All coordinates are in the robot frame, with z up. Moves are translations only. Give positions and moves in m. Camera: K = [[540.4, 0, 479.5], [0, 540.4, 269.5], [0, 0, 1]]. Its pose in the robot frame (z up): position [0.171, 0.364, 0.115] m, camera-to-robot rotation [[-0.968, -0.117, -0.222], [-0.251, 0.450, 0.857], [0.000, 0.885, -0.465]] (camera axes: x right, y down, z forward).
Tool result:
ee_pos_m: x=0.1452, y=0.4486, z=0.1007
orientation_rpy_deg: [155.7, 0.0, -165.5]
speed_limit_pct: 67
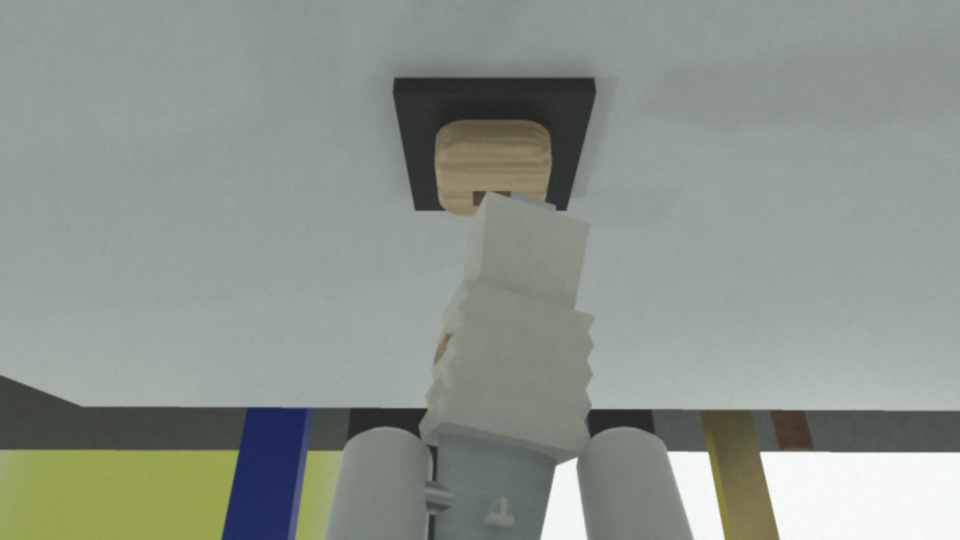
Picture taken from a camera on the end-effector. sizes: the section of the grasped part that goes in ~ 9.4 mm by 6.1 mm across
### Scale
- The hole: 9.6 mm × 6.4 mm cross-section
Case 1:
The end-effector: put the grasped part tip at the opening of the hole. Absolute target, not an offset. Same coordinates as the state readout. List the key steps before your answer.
Now at x=0.1452, y=0.4486, z=0.1007
Move by x=0.0019, y=0.0198, z=-0.0150
x: 0.1452 + 0.0019 = 0.1471
y: 0.4486 + 0.0198 = 0.4684
z: 0.1007 - 0.0150 = 0.0857
=> x=0.1471, y=0.4684, z=0.0857
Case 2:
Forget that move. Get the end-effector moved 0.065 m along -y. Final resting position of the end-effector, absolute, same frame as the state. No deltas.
x=0.1452, y=0.3836, z=0.1007
